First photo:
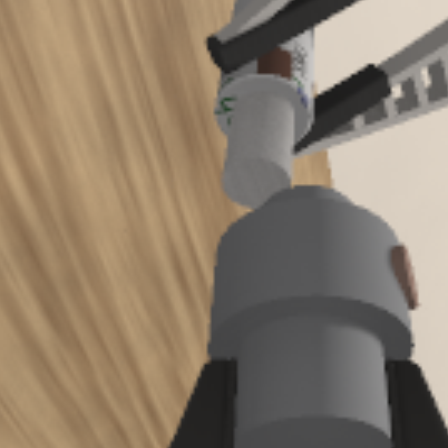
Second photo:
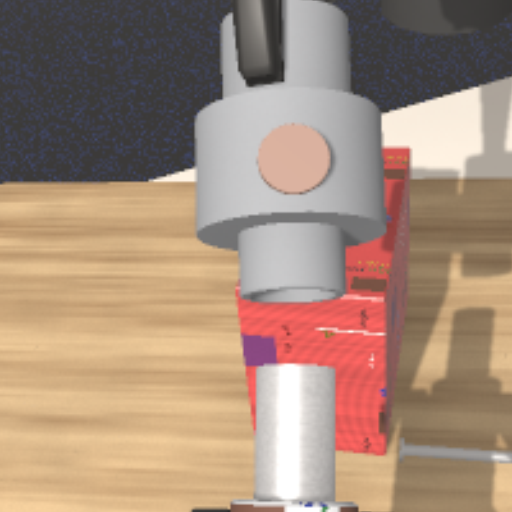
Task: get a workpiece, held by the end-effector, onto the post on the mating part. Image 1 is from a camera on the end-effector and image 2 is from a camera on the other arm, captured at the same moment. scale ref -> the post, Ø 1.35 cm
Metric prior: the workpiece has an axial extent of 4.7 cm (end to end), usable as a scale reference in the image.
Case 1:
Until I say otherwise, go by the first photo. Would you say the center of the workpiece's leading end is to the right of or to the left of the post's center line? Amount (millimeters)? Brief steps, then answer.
Leading end at (307, 217), post at (256, 184)
Gap along the axis ≈ 10.8 mm
Pushed straight on, it lands at (308, 178)
Its miss has a component of 51.5 px right
Scale that way ≈ 5.22 px/mm
Offset = 51.5 / 5.22 = 9.9 mm
So: right, 9.9 mm

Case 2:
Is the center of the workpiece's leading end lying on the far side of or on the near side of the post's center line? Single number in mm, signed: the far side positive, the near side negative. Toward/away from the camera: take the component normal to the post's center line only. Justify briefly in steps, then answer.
The first photo: leading end at (307, 217), post at (256, 184)
The second photo: leading end at (293, 296), post at (295, 368)
Let g be the gap along the axis, d the offset away from the first photo's camera, and s the offset to the right in the first photo
s ≈ 9.9 mm
In the first photo it looks 5.2 mm out along the axis: 0.68 g + 0.73 d - 0.03 s = 5.2
In the second photo it looks 11.8 mm out along the axis: 0.99 g - 0.03 d + 0.1 s = 11.8
Solving: g = 10.8 mm, d = -2.6 mm
So: -2.6

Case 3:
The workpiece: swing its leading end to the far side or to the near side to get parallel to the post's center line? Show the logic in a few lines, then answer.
If it were straight, the workpiece would be seen about 45° from end-on
It's seen about 47° from end-on
Its rear end leans 47 - 45 = 2° to the far side, so its leading end points to the near side
So: far side

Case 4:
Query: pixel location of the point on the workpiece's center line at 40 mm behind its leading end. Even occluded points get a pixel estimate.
(312, 408)

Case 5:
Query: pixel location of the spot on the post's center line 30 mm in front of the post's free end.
(243, 303)

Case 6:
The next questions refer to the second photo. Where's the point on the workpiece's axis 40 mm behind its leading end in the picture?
(285, 66)

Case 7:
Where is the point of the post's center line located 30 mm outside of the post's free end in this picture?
(297, 200)

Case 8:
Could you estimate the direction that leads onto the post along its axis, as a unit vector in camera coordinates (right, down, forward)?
[-0.03, 0.98, -0.22]

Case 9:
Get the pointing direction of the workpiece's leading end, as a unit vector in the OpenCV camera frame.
[0.02, 0.98, -0.19]

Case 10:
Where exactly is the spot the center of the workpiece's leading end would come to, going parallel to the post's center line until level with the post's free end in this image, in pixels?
(292, 361)
